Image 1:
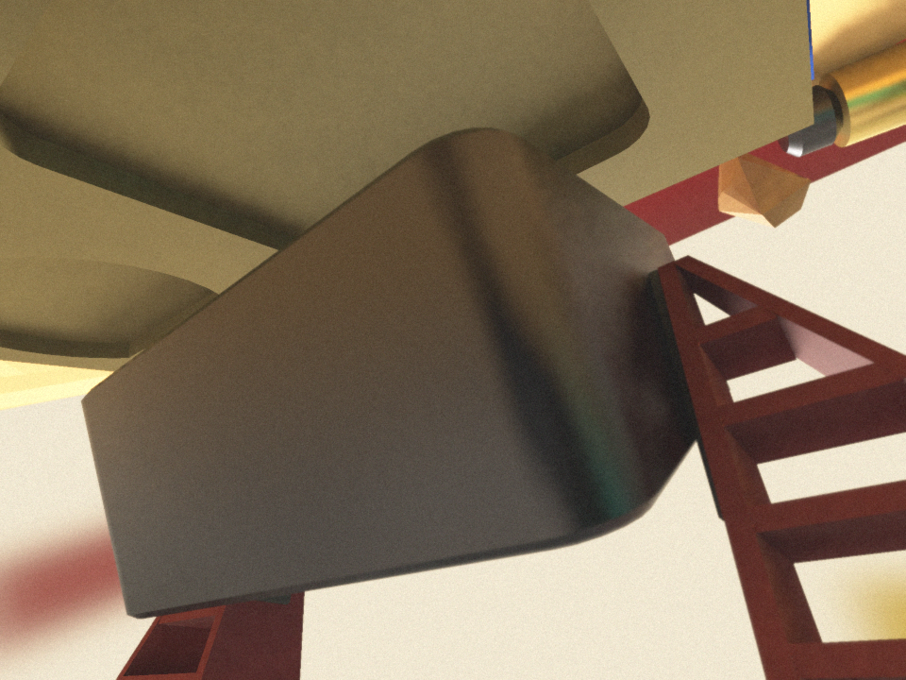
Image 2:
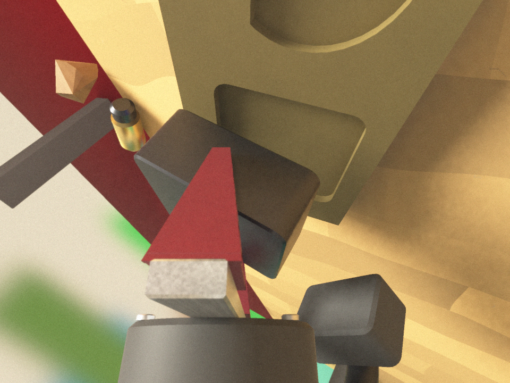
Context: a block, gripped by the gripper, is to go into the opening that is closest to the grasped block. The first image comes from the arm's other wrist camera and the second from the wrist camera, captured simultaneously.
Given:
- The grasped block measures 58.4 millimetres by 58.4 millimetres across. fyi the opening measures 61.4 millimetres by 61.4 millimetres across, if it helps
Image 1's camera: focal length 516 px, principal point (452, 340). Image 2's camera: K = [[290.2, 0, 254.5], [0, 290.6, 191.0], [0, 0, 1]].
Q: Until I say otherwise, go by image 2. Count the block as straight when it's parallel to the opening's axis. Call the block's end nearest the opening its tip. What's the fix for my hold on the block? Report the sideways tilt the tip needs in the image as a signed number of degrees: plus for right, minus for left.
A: -11°

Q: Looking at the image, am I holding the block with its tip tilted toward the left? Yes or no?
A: No

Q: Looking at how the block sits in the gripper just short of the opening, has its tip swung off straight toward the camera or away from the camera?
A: Its tip has swung 7° toward the camera.

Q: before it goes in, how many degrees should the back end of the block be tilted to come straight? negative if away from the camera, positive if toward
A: +7°

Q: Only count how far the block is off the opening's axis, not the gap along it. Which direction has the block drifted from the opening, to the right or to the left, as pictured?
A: It has drifted to the left.

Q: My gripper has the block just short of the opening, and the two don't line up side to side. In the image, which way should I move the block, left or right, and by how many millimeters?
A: Right, 9.2 mm

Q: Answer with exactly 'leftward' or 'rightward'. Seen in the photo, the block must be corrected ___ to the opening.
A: rightward
